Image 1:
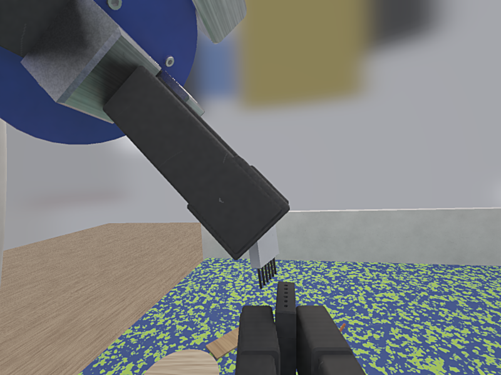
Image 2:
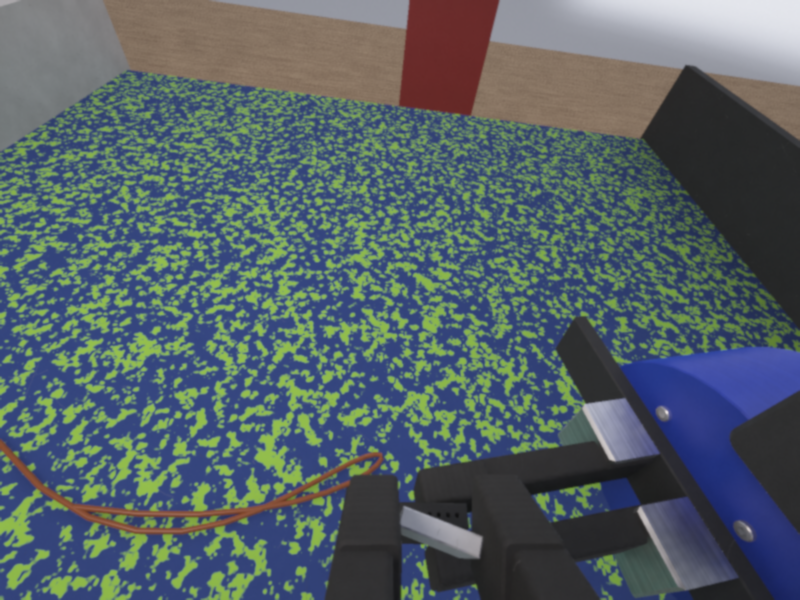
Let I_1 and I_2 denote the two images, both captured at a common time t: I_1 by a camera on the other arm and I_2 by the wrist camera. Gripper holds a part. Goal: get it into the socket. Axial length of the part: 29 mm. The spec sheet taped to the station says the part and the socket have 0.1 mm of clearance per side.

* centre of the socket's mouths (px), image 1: (285, 294)
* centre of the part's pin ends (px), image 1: (268, 280)
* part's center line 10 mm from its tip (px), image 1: (265, 252)
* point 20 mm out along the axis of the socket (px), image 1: (285, 235)
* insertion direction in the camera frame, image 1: [0.01, 1.00, 0.07]
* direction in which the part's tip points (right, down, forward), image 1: [0.13, 0.99, -0.03]
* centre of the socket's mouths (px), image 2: (434, 514)
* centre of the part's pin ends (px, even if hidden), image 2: (425, 537)
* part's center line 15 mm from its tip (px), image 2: (432, 534)
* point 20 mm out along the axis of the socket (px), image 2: (450, 493)
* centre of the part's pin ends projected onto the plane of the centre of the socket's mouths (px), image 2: (424, 539)
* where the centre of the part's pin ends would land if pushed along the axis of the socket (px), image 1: (268, 288)
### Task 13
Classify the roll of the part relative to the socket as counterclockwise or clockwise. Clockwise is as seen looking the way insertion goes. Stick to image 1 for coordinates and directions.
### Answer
clockwise
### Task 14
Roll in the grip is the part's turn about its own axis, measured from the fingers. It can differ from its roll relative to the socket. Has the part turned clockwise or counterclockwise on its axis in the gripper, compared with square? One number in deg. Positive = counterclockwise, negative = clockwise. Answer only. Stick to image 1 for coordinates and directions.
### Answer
-19
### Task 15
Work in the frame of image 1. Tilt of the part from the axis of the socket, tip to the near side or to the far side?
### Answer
near side
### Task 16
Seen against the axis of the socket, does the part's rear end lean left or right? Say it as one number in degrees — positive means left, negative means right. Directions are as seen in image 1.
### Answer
7
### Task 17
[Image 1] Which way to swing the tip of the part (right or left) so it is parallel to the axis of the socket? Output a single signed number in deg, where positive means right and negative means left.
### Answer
-7
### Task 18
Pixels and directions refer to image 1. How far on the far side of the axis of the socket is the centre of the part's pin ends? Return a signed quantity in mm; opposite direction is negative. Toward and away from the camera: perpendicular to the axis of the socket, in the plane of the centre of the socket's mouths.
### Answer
3
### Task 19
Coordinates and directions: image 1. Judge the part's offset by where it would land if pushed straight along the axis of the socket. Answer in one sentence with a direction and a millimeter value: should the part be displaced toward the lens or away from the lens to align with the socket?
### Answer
It should be displaced 3 mm toward the lens.
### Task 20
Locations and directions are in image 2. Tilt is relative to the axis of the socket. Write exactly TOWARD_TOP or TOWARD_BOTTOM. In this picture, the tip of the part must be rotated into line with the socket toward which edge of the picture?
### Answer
TOWARD_BOTTOM
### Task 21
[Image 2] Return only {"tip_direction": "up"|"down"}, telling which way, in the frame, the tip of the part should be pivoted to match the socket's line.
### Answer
{"tip_direction": "down"}
